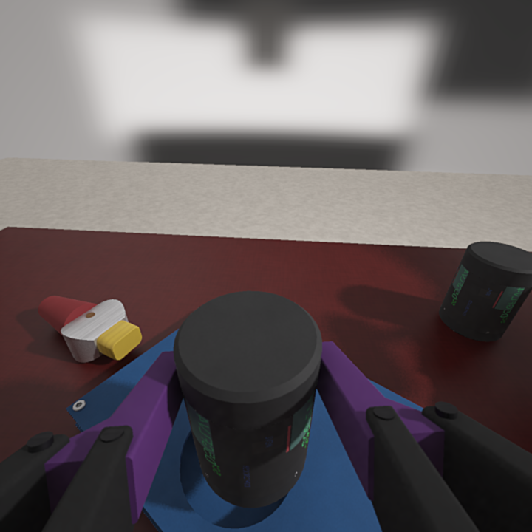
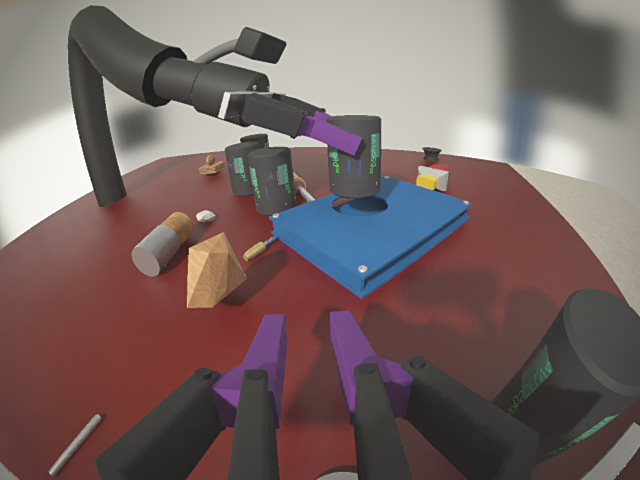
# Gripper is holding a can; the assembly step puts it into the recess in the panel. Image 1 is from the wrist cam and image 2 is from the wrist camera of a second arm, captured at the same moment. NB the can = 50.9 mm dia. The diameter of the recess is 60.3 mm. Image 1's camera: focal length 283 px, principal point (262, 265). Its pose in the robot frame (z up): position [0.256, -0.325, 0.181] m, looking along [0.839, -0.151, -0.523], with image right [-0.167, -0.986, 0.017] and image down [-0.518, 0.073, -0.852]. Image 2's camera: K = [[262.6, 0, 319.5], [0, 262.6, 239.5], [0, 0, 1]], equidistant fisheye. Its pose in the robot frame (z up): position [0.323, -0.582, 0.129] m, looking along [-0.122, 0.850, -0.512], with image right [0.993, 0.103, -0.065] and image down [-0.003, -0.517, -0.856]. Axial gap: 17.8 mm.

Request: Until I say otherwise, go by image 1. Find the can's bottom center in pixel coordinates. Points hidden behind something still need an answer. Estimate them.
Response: (253, 443)

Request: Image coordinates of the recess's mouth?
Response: (238, 453)

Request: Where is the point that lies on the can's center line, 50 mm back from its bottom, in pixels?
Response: (250, 375)

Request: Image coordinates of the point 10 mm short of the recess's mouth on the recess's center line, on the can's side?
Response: (238, 443)

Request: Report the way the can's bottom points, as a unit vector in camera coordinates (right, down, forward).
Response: [0.00, 0.86, 0.52]

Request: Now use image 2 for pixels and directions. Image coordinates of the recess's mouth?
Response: (359, 203)

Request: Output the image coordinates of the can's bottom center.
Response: (354, 190)

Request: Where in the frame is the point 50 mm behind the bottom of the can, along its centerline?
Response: (354, 140)

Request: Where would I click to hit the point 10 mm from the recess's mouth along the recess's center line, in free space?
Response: (359, 195)

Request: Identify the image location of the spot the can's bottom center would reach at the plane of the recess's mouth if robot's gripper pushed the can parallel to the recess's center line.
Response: (354, 206)

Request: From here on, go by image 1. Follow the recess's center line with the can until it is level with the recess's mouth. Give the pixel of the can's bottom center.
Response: (253, 461)

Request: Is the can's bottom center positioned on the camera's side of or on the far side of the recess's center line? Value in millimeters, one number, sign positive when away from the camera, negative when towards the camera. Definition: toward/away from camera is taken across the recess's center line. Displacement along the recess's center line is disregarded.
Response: -5

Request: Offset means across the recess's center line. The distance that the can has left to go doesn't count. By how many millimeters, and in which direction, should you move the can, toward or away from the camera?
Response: 5 mm away from the camera
